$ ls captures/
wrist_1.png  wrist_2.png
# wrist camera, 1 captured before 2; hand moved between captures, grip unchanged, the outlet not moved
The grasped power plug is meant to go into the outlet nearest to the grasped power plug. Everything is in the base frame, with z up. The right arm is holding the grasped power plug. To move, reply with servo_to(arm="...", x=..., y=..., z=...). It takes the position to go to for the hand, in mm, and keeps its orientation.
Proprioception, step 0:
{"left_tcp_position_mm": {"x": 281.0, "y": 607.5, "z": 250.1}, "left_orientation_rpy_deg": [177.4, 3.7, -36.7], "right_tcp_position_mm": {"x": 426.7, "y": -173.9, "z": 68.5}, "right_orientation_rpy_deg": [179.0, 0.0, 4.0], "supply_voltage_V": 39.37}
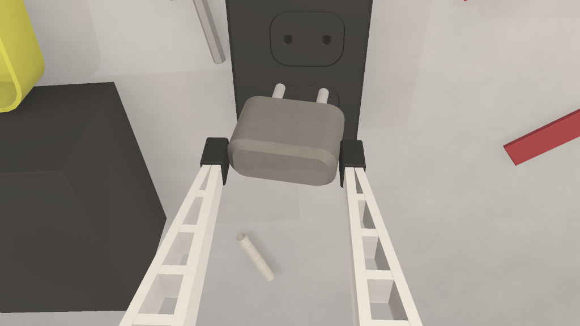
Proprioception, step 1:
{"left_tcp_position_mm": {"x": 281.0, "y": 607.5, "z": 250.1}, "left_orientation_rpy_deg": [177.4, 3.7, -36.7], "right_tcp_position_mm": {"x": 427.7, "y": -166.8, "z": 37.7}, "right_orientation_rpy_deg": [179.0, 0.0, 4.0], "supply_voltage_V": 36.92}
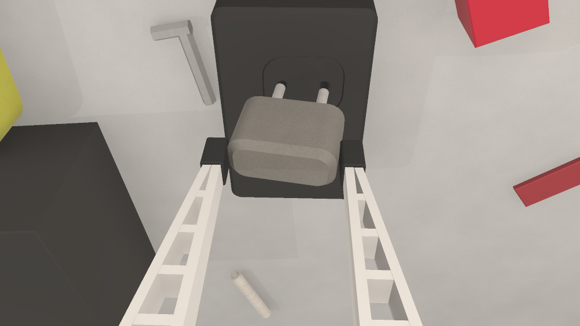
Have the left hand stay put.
servo_to(arm="left", x=281.0, y=607.5, z=250.1)
